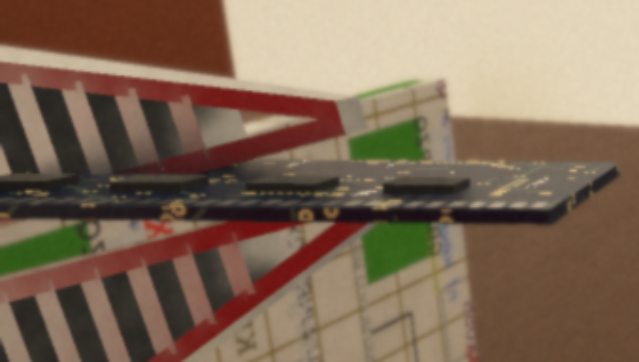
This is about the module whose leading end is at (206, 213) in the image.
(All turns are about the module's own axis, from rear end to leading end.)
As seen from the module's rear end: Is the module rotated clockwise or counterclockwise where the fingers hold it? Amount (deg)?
Counterclockwise, 15°
